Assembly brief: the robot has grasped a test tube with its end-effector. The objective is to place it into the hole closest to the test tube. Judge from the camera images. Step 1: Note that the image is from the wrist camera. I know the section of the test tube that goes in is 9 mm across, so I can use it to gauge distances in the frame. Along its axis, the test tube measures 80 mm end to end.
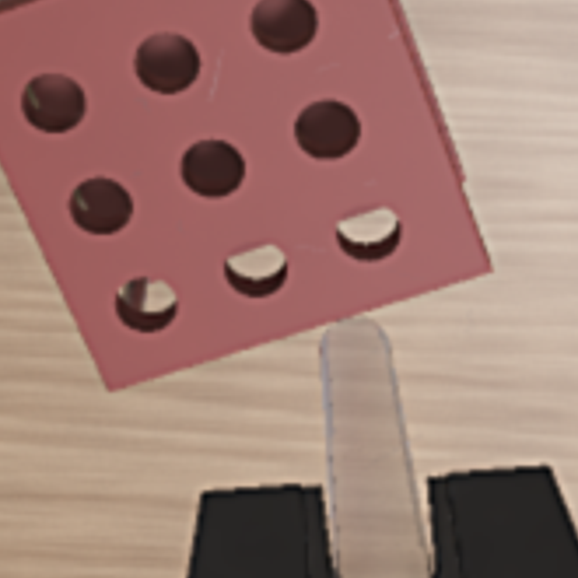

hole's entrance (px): [327, 130]
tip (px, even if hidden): [354, 347]
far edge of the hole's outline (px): [330, 160]
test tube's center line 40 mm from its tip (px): [375, 511]
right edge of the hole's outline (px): [360, 127]
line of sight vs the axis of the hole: 25.7 degrees
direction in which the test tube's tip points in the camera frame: [0.07, -0.12, 0.99]
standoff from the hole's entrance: 71.5 mm
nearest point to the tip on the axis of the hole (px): [353, 374]
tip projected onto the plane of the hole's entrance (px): [328, 109]

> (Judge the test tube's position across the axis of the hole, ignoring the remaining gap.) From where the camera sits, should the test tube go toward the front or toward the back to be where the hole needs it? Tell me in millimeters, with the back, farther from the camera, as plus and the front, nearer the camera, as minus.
+3.9 mm

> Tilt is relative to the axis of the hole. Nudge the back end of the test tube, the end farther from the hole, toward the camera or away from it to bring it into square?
Away from it
